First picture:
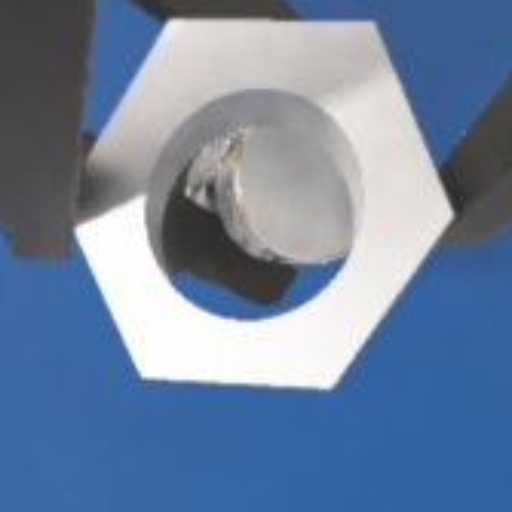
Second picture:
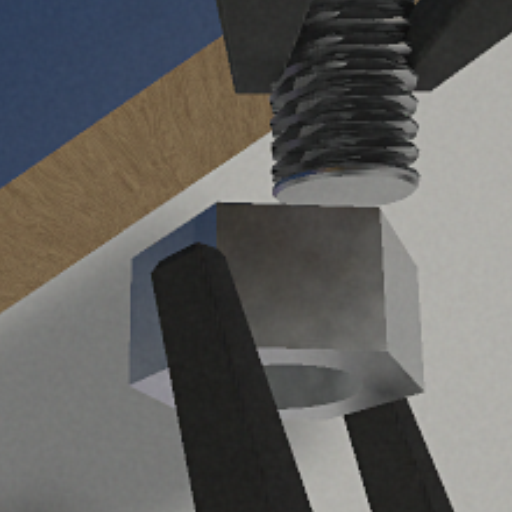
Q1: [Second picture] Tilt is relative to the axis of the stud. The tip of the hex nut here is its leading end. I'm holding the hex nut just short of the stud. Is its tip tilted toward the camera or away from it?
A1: Away from the camera.
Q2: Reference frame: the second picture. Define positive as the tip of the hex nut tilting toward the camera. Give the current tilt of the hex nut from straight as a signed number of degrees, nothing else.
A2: -12.9
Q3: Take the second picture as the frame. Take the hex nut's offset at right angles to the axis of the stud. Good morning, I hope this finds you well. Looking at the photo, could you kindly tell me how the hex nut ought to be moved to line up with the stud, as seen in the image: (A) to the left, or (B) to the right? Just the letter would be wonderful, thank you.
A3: B
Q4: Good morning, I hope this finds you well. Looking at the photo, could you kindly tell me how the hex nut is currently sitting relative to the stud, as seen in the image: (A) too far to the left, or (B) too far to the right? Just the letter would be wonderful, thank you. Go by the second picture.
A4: A
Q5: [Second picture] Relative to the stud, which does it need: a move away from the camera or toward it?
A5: away
